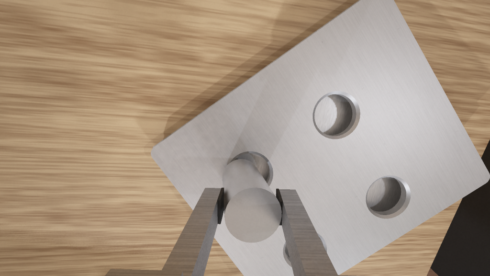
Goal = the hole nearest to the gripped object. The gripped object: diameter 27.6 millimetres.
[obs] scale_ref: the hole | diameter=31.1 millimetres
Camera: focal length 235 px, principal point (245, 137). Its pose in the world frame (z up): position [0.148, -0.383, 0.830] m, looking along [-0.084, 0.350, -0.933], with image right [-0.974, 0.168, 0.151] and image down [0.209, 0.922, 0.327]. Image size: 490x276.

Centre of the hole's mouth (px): (250, 174)
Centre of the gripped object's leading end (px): (240, 177)
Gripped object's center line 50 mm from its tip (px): (249, 204)
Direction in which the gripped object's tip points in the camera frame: [-0.11, -0.12, 0.99]
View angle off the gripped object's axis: 17.5 deg
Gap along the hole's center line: 3.1 mm
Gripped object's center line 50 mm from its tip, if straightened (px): (241, 206)
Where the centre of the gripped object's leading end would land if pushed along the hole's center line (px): (240, 176)

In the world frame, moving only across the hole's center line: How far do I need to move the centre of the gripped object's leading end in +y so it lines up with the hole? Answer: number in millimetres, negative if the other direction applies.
-0.2

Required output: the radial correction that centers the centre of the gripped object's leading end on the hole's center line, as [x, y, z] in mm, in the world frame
[-7.0, -0.2, 0.6]

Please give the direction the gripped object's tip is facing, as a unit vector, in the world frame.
[0.00, 0.21, -0.98]

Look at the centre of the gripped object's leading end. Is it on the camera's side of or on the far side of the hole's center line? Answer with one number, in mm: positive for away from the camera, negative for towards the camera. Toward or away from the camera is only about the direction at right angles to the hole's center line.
1.0

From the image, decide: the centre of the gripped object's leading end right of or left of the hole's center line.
Left

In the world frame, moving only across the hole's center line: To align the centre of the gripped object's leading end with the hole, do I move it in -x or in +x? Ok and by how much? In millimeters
-x, 7.0 mm

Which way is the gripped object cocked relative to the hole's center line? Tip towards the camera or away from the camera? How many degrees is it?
Away, 0.9 deg

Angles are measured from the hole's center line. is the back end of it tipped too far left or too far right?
right

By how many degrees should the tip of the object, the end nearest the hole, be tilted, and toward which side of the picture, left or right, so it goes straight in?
5.5° to the right
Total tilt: 5.5 deg
